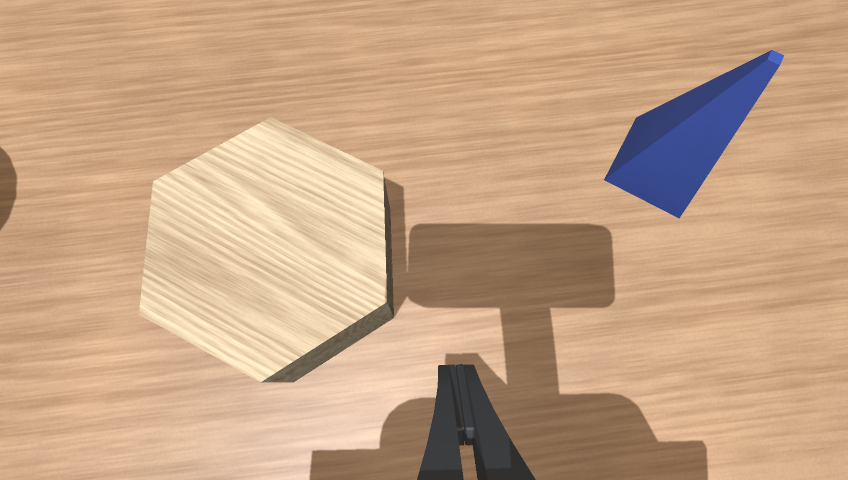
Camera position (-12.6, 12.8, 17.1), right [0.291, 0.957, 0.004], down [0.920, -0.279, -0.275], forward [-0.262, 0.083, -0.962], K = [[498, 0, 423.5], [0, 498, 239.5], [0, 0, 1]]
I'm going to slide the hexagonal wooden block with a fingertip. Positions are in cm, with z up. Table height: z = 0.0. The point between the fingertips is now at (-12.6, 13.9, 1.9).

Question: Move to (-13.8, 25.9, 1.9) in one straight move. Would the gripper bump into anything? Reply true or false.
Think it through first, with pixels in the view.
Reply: Path of the gripper's tip: (455, 371) to (798, 221)
Height above the table: 1.9 cm to 1.9 cm
Nothing is in the way.
Answer: false

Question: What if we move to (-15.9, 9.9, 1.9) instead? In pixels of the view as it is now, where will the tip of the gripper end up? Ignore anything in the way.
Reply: (301, 304)
